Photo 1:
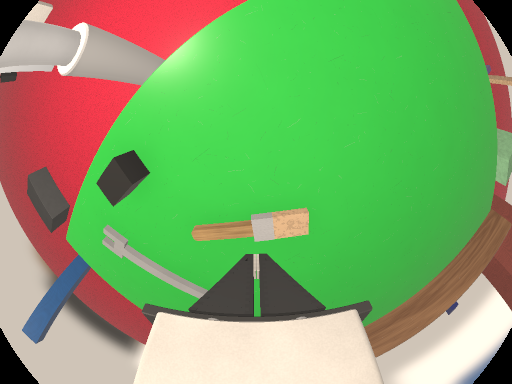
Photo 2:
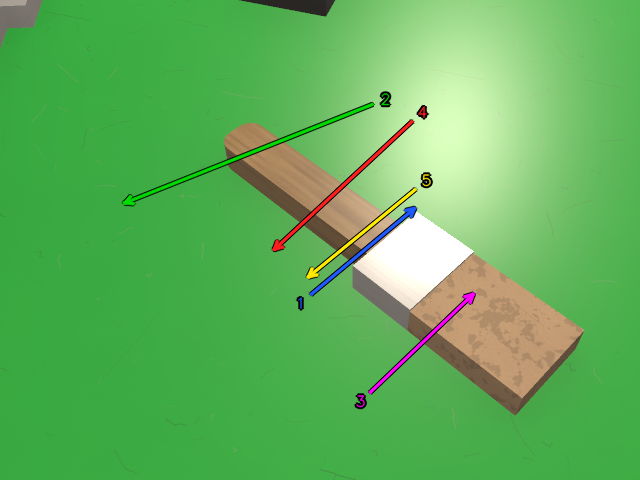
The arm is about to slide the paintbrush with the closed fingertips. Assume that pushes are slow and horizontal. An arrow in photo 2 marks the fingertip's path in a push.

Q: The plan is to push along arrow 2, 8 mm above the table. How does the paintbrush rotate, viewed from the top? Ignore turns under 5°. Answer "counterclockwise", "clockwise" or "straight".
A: counterclockwise
